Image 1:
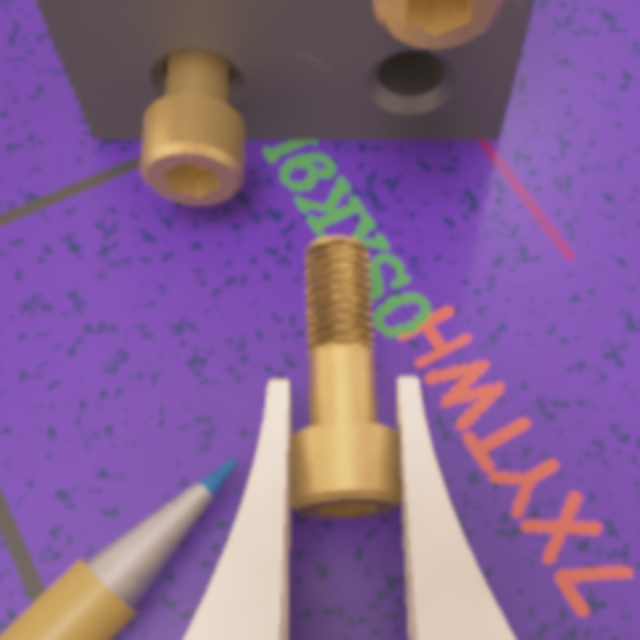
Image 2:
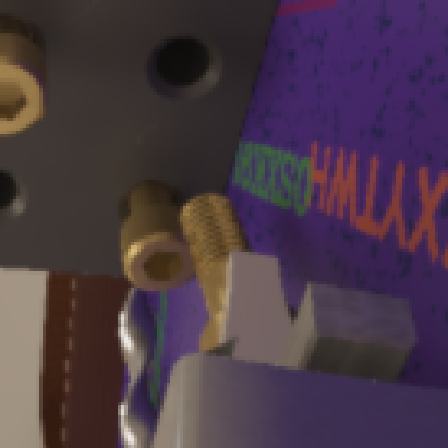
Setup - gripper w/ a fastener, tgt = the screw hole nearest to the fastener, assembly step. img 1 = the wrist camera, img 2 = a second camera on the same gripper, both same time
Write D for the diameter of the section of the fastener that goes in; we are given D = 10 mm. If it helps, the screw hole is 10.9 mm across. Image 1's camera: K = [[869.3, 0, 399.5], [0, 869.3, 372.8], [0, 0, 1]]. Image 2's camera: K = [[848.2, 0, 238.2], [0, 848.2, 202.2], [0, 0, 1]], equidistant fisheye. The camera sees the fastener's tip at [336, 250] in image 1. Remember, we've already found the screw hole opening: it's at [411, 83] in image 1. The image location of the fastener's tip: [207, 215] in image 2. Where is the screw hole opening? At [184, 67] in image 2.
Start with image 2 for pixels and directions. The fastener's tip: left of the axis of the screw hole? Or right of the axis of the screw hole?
left
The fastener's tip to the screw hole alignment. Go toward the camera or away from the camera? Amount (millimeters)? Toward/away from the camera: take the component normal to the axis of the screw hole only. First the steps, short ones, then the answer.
Image 2: tip at [207, 215], screw hole at [184, 67]
Image 1: tip at [336, 250], screw hole at [411, 83]
Let g be the gap along the axis, d the offset away from image 2's camera, and s the offset to the right in image 2
s ≈ -3.2 mm
In image 2 it looks 25.6 mm out along the axis: 0.49 g + 0.87 d + 0.02 s = 25.6
In image 1 it looks 23.1 mm out along the axis: 0.75 g + 0.21 d + 0.62 s = 23.1
Solving: g = 29.9 mm, d = 12.7 mm
Answer: 12.7 mm toward
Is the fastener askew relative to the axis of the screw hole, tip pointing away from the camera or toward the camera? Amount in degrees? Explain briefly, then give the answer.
Tip at [207, 215]
10 mm back along its center line: [220, 251]
If it were straight, that would be at [218, 252]
The difference has a component of 0.0 px toward the camera
At about 4.5 px/mm, that's 0.0 / 4.5 = 0.0 mm
Its tail end leans asin(0.0 / 10) = 0° that way
Answer: 0°
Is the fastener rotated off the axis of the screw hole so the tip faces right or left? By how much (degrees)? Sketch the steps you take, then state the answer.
Tip at [207, 215]
10 mm back along its center line: [220, 251]
If it were straight, that would be at [218, 252]
The difference has a component of 3.0 px right
At about 6.09 px/mm, that's 3.0 / 6.09 = 0.5 mm
Its tail end leans asin(0.5 / 10) = 3° that way, so its tip points left
Answer: 3° left
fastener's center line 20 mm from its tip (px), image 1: [341, 373]
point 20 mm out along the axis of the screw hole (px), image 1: [417, 186]
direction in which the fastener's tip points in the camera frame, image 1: [-0.06, -0.94, 0.35]
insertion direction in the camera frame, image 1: [-0.04, -0.92, 0.39]
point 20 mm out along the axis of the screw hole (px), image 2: [200, 121]
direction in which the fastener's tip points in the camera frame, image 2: [-0.24, -0.59, 0.77]
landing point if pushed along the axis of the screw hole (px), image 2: [183, 123]
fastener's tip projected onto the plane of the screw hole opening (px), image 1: [334, 93]
